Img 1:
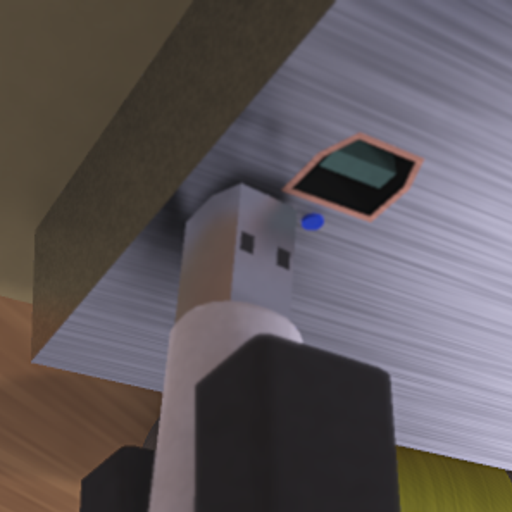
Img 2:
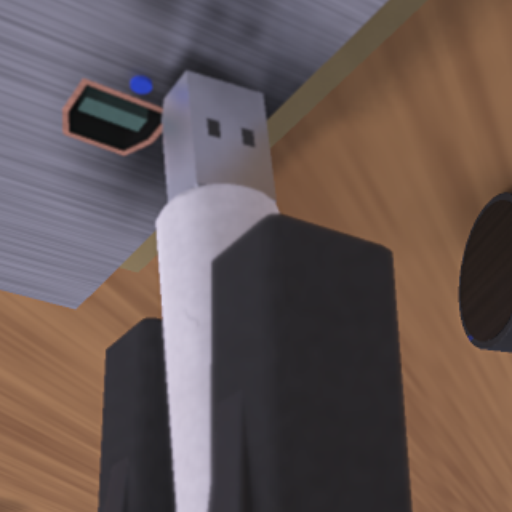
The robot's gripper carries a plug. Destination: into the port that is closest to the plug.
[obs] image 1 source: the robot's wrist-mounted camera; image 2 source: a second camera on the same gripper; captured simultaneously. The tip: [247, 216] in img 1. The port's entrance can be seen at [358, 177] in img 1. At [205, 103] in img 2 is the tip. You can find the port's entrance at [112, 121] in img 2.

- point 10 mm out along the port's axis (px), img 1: [369, 280]
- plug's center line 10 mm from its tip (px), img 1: [238, 314]
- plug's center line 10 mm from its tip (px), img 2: [215, 195]
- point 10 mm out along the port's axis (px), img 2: [104, 209]
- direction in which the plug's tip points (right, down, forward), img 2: [-0.10, -0.93, 0.36]
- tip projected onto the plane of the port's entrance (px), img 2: [206, 97]
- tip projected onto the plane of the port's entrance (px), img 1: [246, 209]
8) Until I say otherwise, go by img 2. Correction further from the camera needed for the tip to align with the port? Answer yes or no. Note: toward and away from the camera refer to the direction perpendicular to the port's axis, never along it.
yes
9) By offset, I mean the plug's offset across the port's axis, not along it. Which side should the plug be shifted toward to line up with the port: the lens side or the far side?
the far side
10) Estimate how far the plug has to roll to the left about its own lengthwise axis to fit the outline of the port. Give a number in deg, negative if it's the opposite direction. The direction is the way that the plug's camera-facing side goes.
0
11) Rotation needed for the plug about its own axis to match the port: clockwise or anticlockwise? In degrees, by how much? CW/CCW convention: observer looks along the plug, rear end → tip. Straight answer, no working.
0°
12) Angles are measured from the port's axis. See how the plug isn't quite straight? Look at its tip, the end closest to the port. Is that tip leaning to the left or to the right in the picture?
Left
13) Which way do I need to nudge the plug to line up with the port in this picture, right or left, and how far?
Left, 8.8 mm
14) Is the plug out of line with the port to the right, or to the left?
right
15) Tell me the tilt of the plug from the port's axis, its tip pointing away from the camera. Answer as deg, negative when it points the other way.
-1
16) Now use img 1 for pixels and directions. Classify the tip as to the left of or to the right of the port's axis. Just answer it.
left
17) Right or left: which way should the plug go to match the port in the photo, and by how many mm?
Right, 9.7 mm
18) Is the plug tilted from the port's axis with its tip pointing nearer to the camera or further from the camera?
further
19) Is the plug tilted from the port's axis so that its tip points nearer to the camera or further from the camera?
further
